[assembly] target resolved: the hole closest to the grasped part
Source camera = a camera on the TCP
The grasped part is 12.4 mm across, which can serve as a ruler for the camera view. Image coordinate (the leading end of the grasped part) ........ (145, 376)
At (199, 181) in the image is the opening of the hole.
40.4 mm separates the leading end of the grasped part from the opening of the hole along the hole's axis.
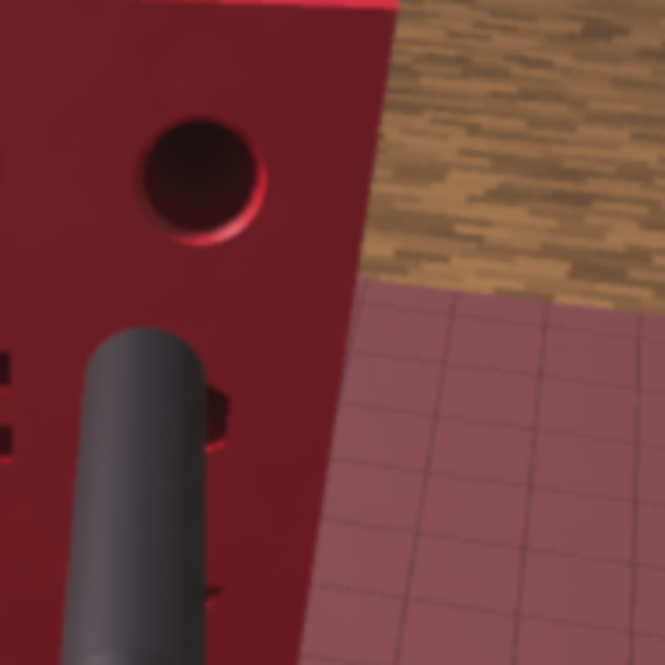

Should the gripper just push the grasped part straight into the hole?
No. Swing the grasped part's tail end 2° left, pivoting on its leading end. Shift the grasped part 3.7 mm right and 0.8 mm closer to the camera. Then guide it straight in.
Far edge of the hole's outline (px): (193, 235)
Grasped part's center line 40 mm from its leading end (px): (135, 632)
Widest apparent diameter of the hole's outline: 114 px
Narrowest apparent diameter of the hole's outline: 110 px
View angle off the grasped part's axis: 32°
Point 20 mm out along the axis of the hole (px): (191, 269)
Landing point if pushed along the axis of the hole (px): (166, 186)
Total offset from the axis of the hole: 3.8 mm
